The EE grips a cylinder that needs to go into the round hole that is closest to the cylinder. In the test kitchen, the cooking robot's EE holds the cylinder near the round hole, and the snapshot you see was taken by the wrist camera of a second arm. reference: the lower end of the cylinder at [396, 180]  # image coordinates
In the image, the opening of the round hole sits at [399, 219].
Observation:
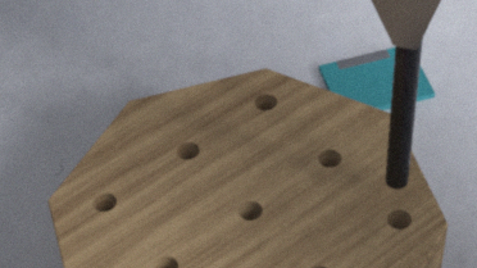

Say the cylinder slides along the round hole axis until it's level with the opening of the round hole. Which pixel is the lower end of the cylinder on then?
[394, 201]

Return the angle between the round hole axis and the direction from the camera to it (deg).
37.9

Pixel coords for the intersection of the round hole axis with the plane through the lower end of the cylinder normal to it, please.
[401, 198]

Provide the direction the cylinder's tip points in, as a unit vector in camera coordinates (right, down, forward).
[0.03, 0.56, 0.83]

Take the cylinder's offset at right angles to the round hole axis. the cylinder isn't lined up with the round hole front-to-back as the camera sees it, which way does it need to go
forward, toward the camera

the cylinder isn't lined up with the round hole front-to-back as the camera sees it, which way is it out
back, away from the camera

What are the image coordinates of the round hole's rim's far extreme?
[400, 209]

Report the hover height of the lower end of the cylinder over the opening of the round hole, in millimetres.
8.7

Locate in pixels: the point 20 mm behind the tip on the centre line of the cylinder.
[401, 127]
